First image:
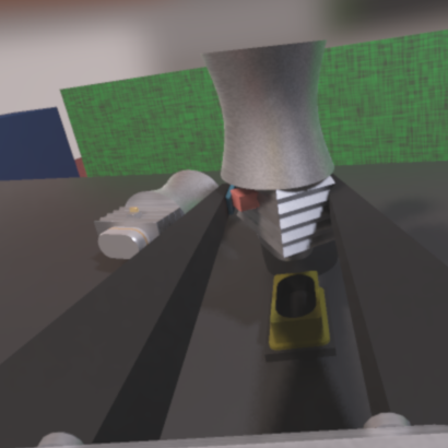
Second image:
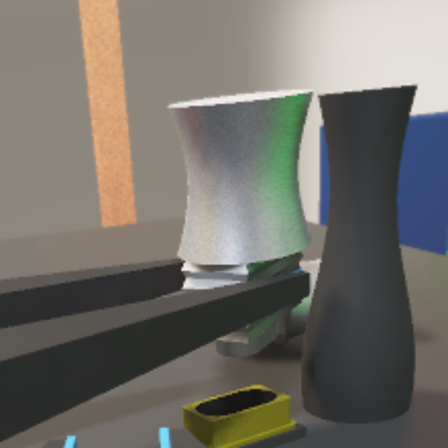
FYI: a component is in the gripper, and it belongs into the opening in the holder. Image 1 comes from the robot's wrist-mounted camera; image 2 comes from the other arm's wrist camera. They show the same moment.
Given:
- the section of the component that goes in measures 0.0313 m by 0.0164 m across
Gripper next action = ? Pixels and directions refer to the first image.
Swing the component's tail end 2° left, pivoting on its leading end. Roll it 28° clockwise, as seen from its tail end. Move the component 1.3 mm right and 7.1 mm closer to the camera. Then guide it straight in.
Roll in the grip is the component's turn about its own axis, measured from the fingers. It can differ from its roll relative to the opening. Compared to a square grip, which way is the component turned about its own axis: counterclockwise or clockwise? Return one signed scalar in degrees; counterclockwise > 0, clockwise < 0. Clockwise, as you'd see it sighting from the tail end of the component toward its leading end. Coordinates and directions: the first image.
28
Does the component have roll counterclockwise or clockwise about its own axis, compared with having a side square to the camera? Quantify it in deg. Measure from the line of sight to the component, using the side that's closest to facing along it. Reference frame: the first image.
Counterclockwise, 24°
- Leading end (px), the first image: (284, 244)
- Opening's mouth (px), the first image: (295, 294)
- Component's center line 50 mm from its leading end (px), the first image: (271, 126)
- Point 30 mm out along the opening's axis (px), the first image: (285, 229)
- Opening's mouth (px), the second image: (236, 402)
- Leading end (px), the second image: (247, 342)
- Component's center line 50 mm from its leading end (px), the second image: (243, 194)
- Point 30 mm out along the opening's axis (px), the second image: (233, 320)
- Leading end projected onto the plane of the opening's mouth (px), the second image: (248, 396)
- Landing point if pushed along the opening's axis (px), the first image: (291, 285)
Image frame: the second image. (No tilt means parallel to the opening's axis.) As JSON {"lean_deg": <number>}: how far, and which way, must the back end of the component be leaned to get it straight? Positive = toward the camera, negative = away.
{"lean_deg": -3}
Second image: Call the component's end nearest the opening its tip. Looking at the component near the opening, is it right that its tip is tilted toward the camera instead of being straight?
No
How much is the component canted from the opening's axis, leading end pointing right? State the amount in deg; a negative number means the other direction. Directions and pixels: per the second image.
0
